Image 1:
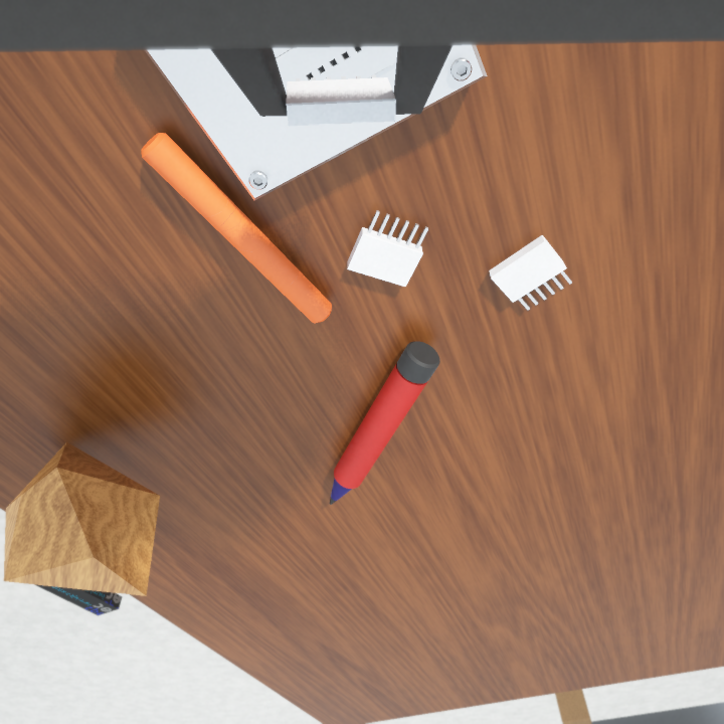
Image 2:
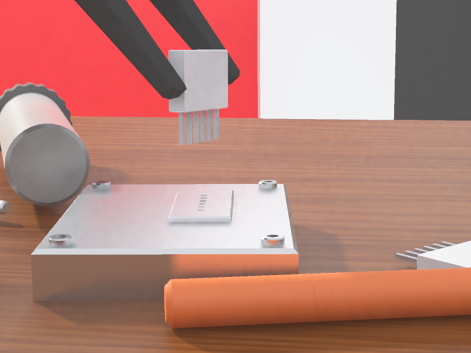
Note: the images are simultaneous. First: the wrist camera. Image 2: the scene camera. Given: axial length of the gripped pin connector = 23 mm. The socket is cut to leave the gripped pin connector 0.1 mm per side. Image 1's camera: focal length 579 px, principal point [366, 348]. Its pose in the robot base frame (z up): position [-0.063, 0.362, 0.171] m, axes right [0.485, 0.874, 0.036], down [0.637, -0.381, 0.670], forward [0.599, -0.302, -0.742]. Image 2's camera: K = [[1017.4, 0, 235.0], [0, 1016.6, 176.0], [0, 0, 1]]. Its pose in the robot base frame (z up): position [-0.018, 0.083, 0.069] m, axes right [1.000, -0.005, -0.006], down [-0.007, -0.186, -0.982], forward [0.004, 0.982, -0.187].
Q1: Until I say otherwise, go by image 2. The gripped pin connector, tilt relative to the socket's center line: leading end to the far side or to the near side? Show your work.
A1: If it were straight, the gripped pin connector would be seen about 81° from end-on
It's seen about 85° from end-on
Its tail end leans 85 - 81 = 4° to the far side, so its leading end points to the near side
Answer: Near side
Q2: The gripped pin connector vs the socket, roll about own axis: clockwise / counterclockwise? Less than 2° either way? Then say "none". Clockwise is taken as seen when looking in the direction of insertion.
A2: Clockwise
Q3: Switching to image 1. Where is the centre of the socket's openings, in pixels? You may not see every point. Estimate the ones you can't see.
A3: [339, 59]
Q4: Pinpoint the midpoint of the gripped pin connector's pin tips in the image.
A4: [335, 79]
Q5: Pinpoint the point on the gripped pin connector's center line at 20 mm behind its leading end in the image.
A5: [340, 107]
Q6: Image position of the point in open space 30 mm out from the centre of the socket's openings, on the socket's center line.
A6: [339, 101]
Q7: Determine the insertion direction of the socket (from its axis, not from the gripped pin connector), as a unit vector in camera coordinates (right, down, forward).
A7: [-0.04, -0.67, 0.74]
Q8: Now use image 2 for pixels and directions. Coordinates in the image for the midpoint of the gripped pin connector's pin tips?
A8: [199, 142]
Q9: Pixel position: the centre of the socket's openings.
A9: [202, 202]
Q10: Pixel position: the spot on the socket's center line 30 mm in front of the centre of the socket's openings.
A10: [201, 86]
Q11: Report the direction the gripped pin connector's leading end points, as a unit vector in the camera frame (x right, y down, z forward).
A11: [0.00, 0.99, 0.12]
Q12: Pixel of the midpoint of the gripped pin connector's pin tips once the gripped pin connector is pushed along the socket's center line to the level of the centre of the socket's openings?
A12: [200, 202]
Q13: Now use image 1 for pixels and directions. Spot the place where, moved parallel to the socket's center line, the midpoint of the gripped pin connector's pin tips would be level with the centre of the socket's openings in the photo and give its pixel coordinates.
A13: [336, 58]
